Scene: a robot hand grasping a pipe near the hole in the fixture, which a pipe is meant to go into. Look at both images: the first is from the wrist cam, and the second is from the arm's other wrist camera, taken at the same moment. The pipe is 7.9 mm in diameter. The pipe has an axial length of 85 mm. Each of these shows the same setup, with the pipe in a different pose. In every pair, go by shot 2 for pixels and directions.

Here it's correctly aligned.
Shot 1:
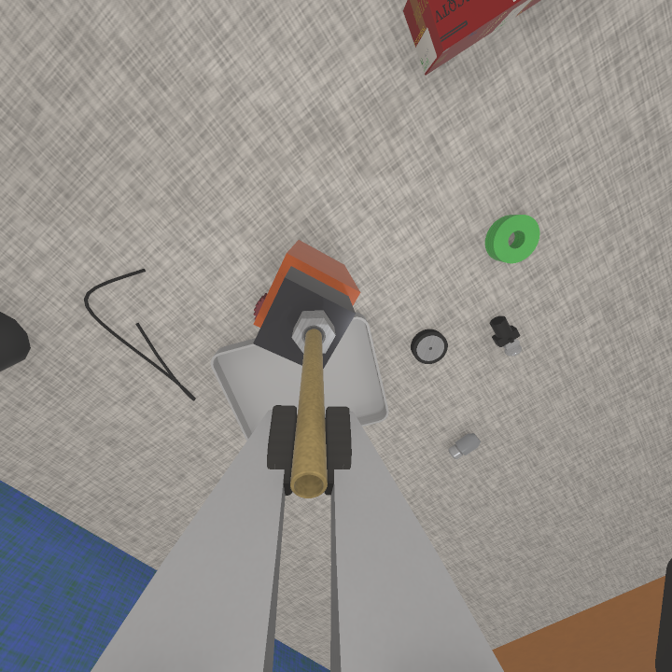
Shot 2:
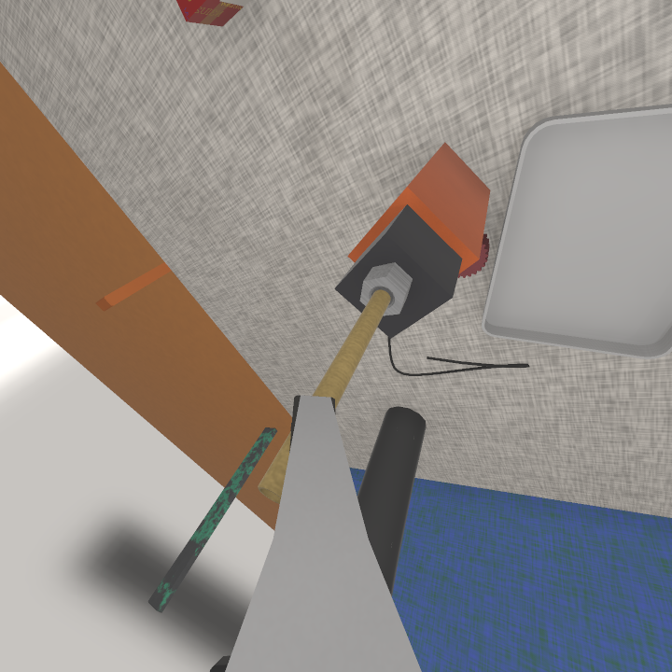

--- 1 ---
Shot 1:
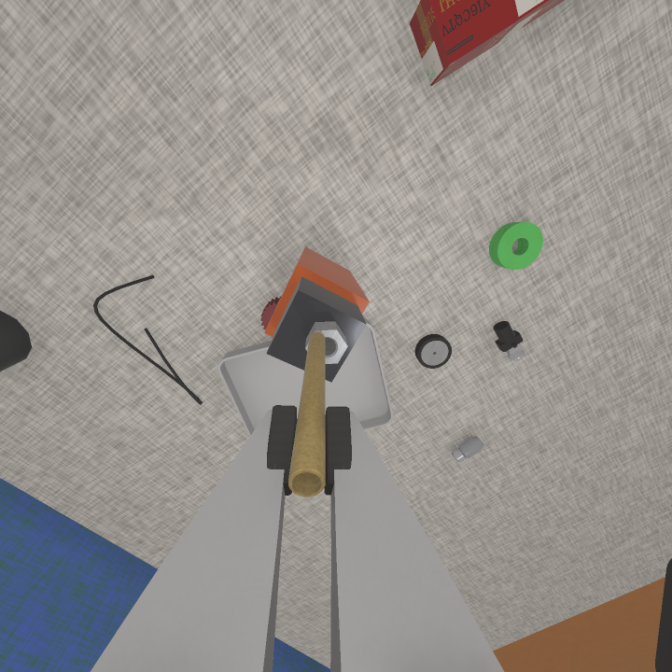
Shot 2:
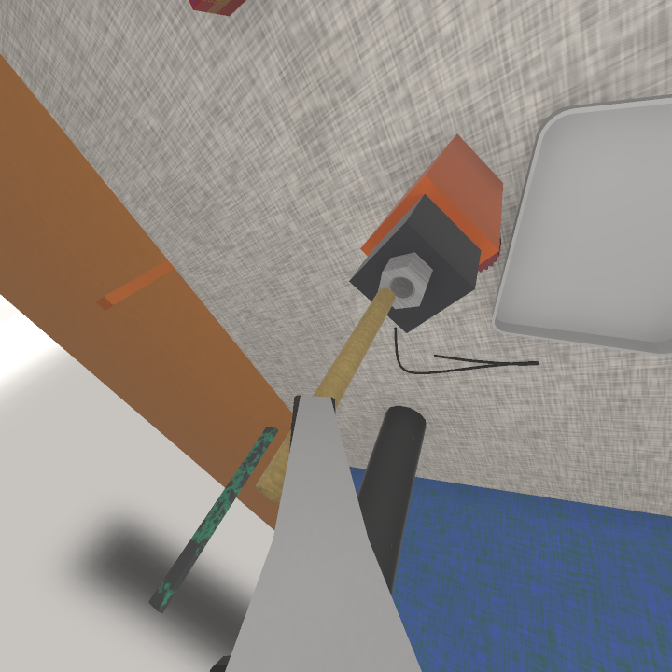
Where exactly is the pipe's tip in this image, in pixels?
[386, 296]
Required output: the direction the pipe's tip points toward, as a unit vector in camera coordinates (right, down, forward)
[0.43, -0.63, 0.65]

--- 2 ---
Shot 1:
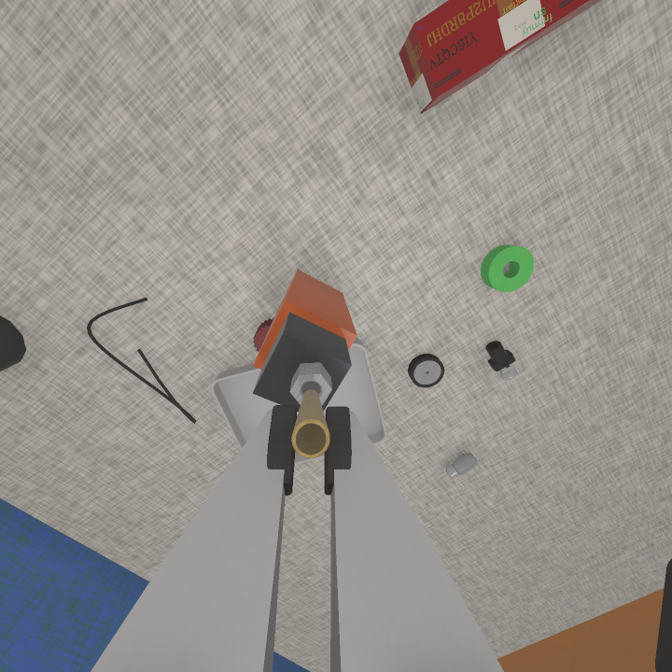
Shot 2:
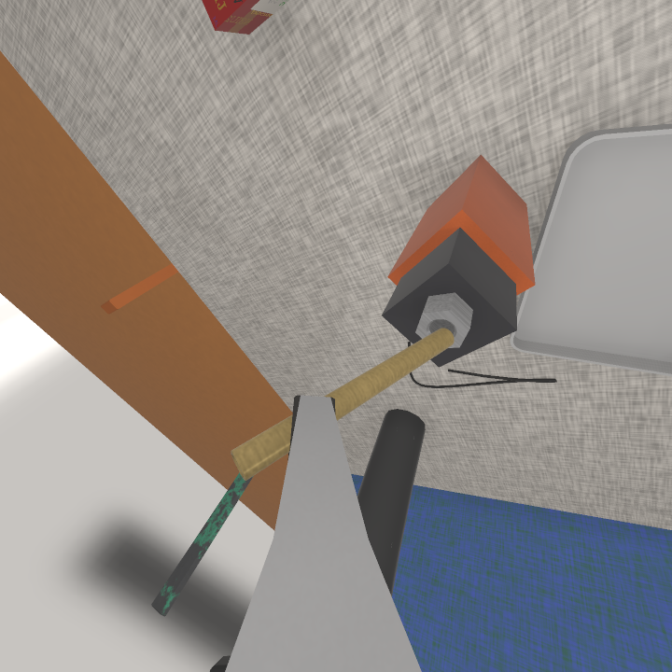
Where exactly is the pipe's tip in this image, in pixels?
[445, 337]
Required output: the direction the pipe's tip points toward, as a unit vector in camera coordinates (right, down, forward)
[0.78, -0.36, 0.52]
